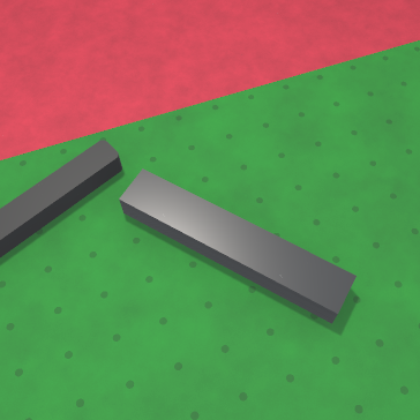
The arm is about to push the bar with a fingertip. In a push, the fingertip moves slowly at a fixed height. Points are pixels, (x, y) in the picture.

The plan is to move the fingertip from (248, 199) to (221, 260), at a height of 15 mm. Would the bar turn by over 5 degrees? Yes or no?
Yes
